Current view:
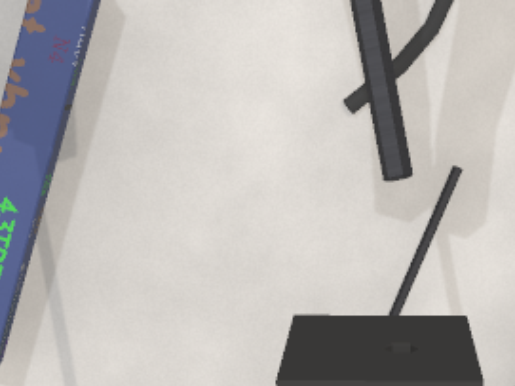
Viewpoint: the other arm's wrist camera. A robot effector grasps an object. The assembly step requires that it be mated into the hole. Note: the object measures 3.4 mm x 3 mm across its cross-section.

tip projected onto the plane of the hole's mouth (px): (396, 352)
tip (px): (398, 179)
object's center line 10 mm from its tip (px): (381, 88)
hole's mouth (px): (401, 347)
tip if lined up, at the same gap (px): (403, 176)
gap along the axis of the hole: 19.9 mm
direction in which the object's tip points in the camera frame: [0.19, 0.98, 0.11]
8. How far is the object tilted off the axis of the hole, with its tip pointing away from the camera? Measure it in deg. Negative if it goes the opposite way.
-13.7
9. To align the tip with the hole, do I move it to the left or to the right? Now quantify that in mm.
0.5 mm right
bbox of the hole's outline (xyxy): [384, 343, 418, 352]
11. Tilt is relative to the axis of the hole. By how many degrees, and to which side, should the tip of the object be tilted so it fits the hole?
11.2° to the left
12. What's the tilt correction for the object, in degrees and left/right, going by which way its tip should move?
11.2° left
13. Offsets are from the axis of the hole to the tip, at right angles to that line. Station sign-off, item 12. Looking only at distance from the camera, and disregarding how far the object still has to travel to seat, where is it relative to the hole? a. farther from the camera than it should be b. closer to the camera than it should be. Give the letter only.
b
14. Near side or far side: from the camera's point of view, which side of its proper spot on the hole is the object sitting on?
Near side
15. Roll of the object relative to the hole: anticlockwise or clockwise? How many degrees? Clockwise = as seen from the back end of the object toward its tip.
Hard to tell from this view: somewhere between 25.0 degrees clockwise and 4.0 degrees anticlockwise. I'd look again from closer, or from another side.
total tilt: 17.6 degrees
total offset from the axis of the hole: 2.2 mm
